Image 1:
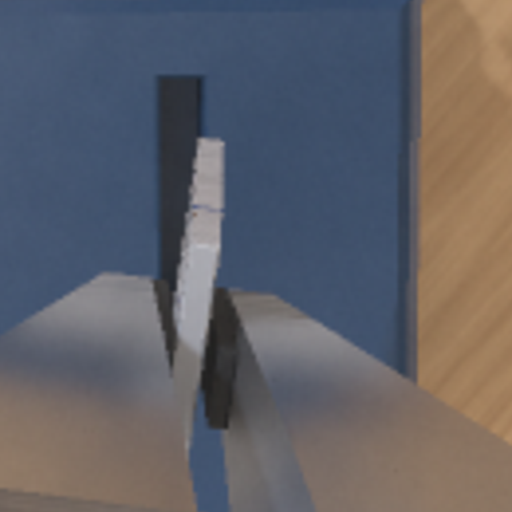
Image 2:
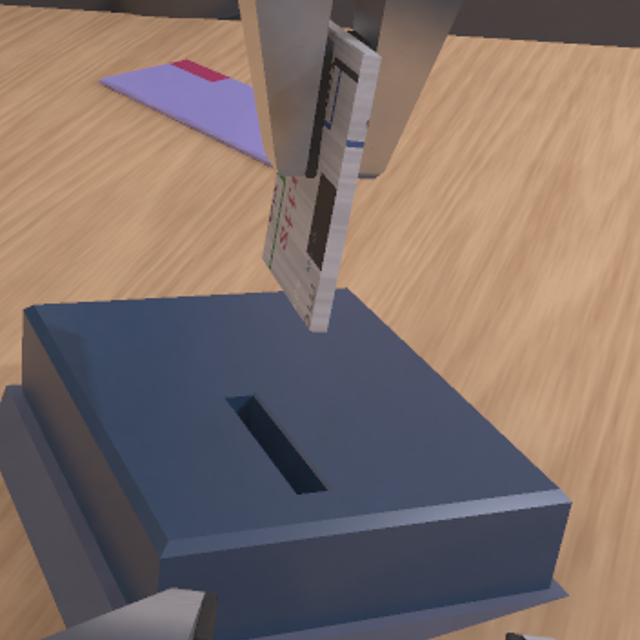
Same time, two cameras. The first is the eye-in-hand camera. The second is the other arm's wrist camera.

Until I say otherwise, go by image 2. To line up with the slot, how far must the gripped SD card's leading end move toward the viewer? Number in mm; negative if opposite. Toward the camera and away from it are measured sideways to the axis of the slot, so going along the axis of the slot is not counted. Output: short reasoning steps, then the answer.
Image 2: leading end at (292, 294), slot at (274, 439)
Image 1: leading end at (191, 272), slot at (182, 210)
Let g be the gap along the axis, d the offset away from image 2's camera, and s the offset to the right in image 2
s ≈ 0.0 mm
In image 2 it looks 18.1 mm out along the axis: 0.88 g + 0.48 d = 18.1
In image 1 it looks 5.4 mm out along the axis: 0.25 g + 0.8 d - 0.55 s = 5.4
Solving: g = 20.4 mm, d = 0.4 mm
Answer: +0.4
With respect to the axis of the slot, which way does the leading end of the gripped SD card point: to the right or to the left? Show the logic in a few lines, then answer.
Leading end at (292, 294)
30 mm back along its center line: (337, 49)
If it were straight, that would be at (323, 49)
The difference has a component of 14.3 px to the right
At about 8.81 px/mm, that's 14.3 / 8.81 = 1.6 mm
Its back end leans asin(1.6 / 30) = 3° that way, so its leading end points to the left
Answer: Left
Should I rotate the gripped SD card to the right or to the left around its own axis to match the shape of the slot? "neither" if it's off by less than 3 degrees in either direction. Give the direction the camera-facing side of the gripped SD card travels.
Right
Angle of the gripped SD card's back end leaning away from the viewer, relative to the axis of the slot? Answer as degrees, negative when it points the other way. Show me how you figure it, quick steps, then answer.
If it were straight, the gripped SD card would be seen about 67° from end-on
It's seen about 70° from end-on
Its back end leans 70 - 67 = 3° away from the viewer, so its leading end points toward the viewer
Answer: +3
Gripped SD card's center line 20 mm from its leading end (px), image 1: (185, 350)
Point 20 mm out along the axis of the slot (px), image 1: (191, 267)
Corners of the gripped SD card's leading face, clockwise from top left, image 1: (199, 137), (223, 140), (183, 403), (160, 399)
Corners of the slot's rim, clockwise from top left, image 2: (224, 395), (253, 392), (329, 488), (298, 492)
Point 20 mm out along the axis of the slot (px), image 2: (291, 299)
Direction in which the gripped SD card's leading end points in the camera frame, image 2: [-0.17, 0.88, 0.45]
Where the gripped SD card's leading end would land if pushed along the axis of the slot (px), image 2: (274, 438)
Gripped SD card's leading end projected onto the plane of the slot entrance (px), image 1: (181, 213)
